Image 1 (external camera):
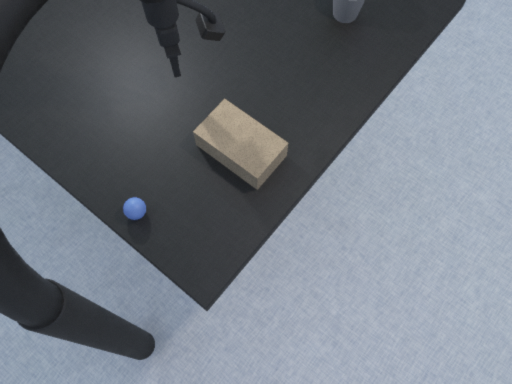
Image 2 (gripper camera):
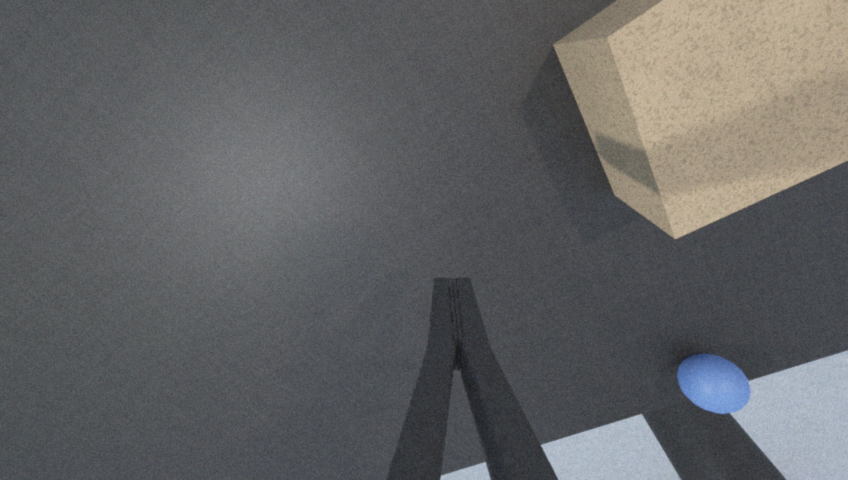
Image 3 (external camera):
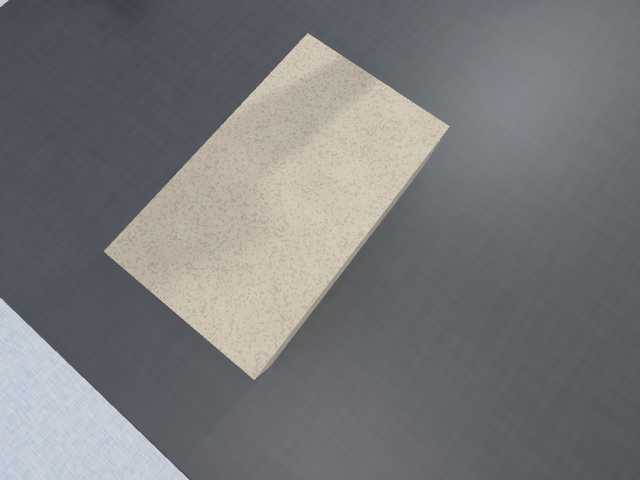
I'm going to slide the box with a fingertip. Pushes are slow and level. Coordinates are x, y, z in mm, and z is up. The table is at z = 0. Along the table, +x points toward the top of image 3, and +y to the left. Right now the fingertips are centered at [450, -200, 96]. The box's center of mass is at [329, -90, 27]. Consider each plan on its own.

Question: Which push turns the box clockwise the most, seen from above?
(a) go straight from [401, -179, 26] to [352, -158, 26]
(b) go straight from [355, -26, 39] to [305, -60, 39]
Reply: (a)

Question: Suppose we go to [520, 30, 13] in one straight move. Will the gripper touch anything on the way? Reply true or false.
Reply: true

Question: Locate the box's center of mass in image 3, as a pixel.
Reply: [288, 204]

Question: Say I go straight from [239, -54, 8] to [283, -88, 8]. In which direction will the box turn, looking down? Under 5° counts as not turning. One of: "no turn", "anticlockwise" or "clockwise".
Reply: anticlockwise

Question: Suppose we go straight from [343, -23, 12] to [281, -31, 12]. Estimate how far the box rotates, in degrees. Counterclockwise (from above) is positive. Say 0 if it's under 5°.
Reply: 22

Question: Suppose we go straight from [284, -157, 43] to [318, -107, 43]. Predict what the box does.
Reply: It slides along with almost no turn.

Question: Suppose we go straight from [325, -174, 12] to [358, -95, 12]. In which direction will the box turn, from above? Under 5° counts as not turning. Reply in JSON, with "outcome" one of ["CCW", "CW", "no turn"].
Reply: {"outcome": "CCW"}

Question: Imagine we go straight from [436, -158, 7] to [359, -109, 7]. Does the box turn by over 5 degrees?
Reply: No.

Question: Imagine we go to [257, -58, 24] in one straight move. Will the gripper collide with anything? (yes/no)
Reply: yes

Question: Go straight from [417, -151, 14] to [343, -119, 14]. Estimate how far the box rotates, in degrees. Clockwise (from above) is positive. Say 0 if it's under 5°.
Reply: 10

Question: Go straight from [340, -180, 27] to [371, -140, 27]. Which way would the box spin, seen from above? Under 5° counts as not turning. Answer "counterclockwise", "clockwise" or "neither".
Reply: counterclockwise

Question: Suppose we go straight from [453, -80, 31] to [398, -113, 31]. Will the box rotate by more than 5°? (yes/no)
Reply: yes

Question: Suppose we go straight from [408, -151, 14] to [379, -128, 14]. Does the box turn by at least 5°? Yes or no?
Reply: No
